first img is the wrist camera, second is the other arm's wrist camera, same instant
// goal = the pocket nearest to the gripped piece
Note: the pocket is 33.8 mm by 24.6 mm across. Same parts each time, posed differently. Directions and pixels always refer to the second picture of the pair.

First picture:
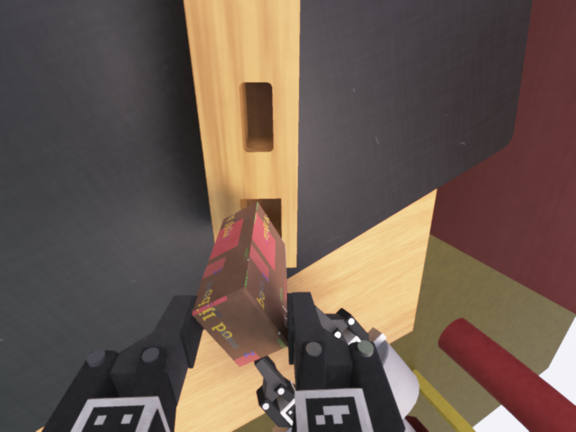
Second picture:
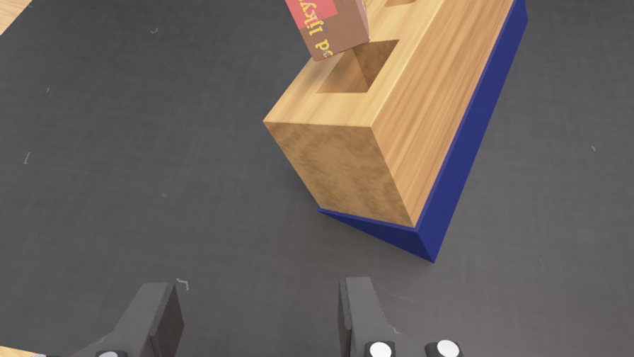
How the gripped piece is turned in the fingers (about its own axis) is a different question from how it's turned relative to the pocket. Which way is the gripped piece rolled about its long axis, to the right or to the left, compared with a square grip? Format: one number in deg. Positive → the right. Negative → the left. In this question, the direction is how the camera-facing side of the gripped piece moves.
28.6

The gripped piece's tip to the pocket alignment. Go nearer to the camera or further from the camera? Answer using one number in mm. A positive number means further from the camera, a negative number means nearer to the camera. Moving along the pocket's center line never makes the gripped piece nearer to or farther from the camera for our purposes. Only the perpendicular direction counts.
-4

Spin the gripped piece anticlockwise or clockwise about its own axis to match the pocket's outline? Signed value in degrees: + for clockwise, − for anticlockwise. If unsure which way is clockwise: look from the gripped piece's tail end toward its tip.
28.6

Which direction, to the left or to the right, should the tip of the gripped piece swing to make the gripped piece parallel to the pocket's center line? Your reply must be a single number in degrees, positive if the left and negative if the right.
-0.5

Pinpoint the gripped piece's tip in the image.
(342, 34)

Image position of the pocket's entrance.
(357, 66)

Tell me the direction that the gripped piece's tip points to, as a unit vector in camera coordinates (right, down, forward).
[0.40, 0.66, 0.64]

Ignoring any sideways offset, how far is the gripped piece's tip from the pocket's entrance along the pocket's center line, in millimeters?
14 mm

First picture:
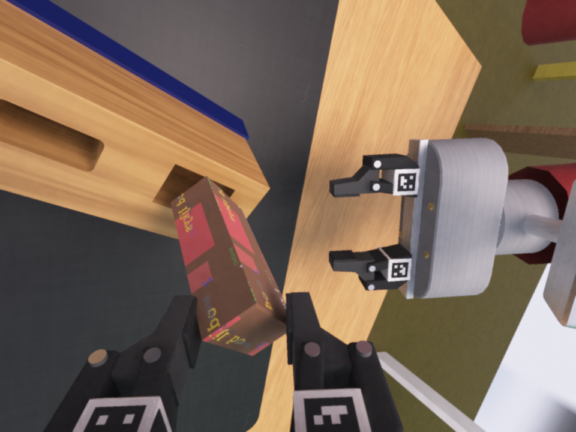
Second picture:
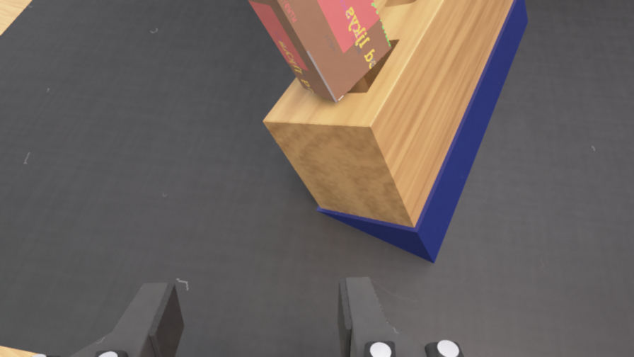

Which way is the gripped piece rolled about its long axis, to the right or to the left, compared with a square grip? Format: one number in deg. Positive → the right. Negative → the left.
28.2

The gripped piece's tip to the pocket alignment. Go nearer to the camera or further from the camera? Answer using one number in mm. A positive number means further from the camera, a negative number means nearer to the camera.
5

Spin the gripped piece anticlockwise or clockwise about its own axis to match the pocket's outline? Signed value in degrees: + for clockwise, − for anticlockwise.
-21.6

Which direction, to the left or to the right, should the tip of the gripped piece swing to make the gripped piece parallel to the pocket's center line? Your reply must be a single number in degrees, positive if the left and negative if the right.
2.8

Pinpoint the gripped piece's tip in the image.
(346, 70)

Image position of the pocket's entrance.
(357, 66)

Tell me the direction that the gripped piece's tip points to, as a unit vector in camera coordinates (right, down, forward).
[0.44, 0.57, 0.70]

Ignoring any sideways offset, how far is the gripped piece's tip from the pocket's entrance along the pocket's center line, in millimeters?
4 mm
